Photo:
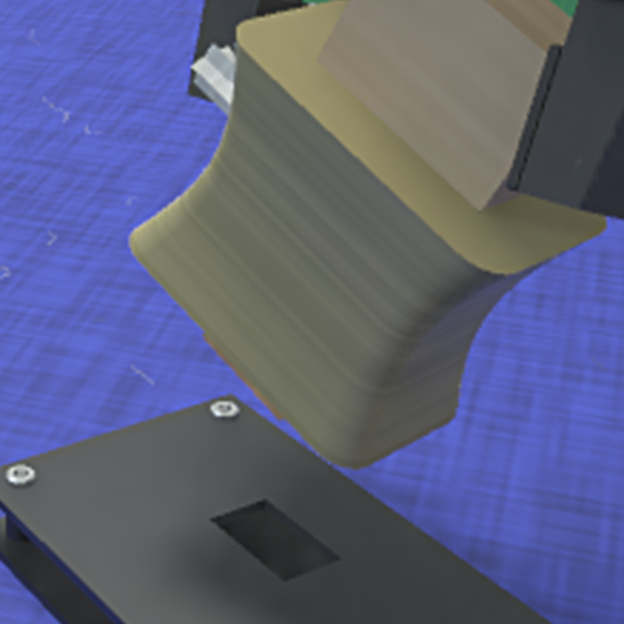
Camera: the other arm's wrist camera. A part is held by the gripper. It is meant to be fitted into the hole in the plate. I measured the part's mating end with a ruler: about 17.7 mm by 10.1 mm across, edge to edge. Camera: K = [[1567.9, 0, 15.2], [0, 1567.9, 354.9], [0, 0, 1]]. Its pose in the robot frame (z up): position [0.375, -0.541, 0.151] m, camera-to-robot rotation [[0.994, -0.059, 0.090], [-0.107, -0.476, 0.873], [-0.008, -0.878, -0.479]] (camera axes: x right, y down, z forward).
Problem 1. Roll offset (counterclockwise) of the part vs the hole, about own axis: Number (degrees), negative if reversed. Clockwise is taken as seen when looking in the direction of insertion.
12
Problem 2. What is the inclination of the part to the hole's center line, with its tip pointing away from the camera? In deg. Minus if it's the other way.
14
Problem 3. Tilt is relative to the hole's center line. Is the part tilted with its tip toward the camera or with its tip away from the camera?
It's tilted 14° with its tip away from the camera.
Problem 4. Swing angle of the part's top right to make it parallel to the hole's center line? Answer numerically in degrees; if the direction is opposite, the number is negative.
-22
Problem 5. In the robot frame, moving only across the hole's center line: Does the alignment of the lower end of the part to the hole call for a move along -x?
No
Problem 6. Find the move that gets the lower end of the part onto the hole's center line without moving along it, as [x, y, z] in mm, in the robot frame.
[2.6, -4.8, 0.0]
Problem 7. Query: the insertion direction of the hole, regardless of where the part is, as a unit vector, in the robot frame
[0.00, 0.00, -1.00]
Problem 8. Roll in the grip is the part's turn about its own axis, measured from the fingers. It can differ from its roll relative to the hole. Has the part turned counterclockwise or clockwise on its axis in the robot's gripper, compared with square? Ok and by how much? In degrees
Counterclockwise, 16 degrees
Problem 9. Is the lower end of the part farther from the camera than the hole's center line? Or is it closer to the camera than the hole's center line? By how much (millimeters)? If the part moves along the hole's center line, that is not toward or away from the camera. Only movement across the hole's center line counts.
Farther, 3.9 mm
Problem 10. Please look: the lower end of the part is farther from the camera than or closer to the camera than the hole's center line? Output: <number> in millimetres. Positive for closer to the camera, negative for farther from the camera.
-3.9
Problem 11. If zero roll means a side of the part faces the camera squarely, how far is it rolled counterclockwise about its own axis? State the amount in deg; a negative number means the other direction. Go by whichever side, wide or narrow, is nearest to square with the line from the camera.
-22
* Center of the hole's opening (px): [274, 538]
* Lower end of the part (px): [262, 370]
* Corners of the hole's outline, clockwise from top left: [209, 519], [265, 499], [342, 559], [284, 581]
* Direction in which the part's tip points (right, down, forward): [-0.32, 0.66, 0.68]
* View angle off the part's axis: 51 degrees
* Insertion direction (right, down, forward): [0.01, 0.88, 0.48]
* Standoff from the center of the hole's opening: 26.8 mm
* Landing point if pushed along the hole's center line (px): [250, 521]
